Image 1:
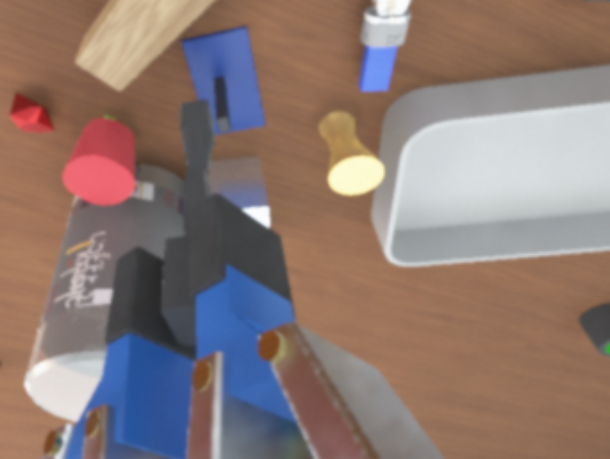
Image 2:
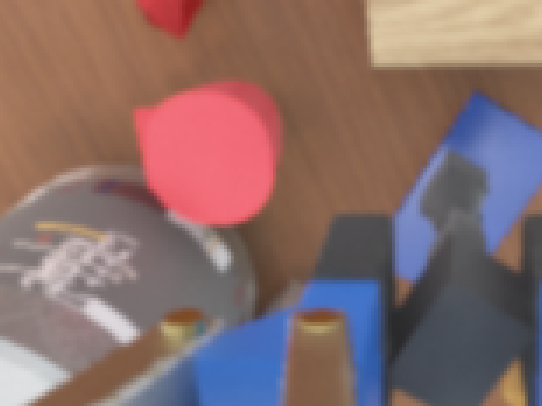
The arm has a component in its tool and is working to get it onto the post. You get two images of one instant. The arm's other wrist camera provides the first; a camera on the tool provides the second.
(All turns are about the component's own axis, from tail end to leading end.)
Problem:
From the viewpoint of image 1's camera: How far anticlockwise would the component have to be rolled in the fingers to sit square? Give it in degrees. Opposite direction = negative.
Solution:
32

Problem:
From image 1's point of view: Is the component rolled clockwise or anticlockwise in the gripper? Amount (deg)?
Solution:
clockwise, 32°

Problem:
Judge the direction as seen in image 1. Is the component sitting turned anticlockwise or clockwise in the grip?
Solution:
clockwise
